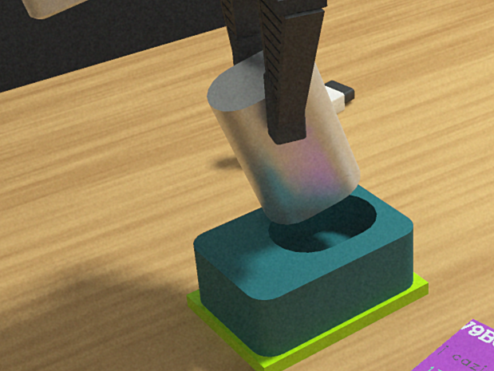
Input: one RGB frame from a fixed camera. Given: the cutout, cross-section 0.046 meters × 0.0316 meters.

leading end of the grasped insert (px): (311, 190)
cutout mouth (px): (322, 222)
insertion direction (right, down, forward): [0.06, 0.84, 0.55]
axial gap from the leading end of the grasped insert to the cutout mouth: 9 mm
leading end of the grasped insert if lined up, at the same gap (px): (321, 202)
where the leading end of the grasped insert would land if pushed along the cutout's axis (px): (313, 209)
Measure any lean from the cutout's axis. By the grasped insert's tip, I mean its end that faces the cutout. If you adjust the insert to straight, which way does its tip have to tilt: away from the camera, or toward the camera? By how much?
Toward the camera, 10 degrees
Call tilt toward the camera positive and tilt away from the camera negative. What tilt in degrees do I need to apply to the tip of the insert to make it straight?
+10°
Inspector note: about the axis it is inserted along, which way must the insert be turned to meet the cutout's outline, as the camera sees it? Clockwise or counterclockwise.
counterclockwise
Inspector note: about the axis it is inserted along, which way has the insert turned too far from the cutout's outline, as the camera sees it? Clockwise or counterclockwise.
clockwise
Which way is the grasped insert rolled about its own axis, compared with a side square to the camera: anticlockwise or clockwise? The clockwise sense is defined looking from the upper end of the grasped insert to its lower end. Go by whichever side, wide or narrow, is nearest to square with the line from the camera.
anticlockwise
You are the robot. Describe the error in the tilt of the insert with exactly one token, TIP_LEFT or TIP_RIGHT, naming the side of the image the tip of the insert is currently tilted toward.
TIP_RIGHT
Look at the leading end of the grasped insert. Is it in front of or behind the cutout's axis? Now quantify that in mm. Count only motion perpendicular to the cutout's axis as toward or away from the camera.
9 mm behind
